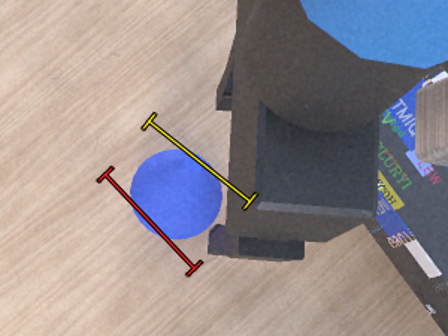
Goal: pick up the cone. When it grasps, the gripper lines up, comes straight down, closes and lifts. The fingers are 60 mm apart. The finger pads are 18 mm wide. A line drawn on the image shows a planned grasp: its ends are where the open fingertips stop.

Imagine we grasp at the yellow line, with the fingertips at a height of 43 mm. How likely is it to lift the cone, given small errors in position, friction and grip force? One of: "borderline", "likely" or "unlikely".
likely
